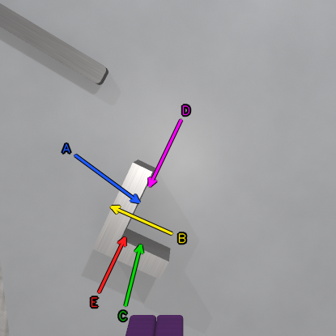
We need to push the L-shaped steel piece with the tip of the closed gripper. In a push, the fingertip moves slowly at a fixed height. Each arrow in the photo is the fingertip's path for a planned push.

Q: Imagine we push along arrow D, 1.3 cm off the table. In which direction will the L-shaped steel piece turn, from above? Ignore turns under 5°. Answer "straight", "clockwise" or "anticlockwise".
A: straight

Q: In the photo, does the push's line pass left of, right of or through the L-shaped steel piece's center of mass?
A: Through it

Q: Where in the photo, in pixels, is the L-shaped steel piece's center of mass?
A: (131, 223)

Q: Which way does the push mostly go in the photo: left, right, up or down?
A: down

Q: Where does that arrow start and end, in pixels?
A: From (180, 120) to (149, 185)
